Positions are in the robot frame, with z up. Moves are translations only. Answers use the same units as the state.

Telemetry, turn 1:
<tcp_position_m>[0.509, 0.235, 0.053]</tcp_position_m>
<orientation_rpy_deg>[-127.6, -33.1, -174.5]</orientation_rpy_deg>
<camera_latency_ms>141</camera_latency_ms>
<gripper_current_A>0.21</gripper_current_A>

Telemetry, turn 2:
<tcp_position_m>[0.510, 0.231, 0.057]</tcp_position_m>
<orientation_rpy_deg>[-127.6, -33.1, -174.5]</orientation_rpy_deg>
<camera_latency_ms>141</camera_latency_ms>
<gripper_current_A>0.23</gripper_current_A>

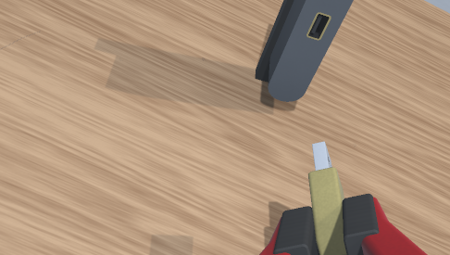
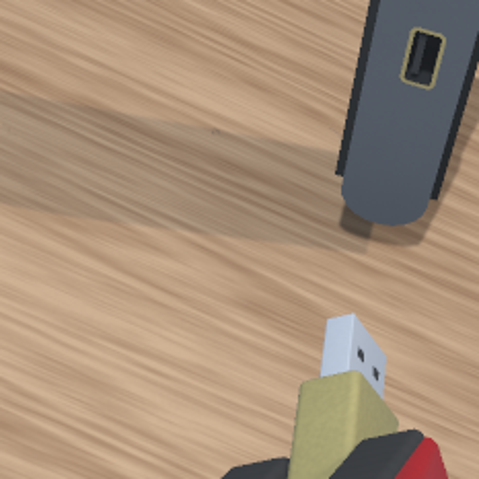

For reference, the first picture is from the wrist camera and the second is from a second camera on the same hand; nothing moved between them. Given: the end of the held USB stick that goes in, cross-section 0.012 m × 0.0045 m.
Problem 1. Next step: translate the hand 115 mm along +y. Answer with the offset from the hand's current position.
[0.000, 0.115, 0.000]
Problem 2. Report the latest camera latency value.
141 ms
